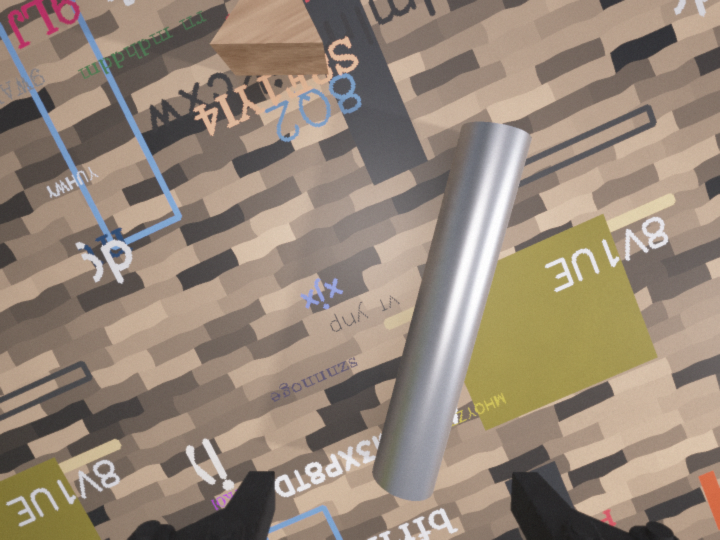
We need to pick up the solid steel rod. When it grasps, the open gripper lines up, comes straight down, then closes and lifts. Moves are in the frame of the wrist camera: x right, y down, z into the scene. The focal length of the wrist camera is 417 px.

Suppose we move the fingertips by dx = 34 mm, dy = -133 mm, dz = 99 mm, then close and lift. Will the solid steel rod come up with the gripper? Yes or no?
No

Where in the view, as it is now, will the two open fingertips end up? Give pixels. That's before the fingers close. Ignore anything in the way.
[385, 116] and [508, 117]

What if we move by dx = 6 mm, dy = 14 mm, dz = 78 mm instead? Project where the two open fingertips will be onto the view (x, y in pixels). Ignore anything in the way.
[324, 429] and [461, 429]

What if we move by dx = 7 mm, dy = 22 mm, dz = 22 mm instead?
[310, 524] and [506, 524]

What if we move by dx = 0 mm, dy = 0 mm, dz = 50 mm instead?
[302, 420] and [463, 421]

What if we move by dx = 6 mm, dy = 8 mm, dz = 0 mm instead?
[299, 520] and [535, 521]

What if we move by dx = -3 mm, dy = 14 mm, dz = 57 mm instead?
[297, 451] and [451, 451]

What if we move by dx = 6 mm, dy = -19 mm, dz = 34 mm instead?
[314, 381] and [493, 382]
